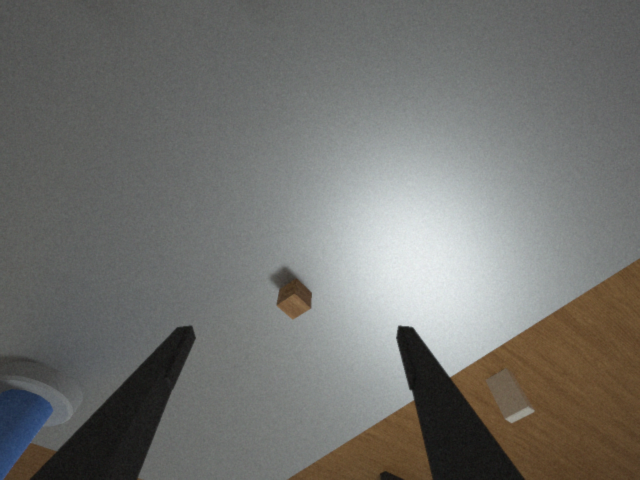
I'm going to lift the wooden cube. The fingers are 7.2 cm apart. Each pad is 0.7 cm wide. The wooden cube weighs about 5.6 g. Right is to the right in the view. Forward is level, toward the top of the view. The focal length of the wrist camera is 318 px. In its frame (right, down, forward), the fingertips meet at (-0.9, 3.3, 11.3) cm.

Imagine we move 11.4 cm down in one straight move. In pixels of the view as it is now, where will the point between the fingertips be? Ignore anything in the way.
(307, 202)

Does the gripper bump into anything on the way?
No.
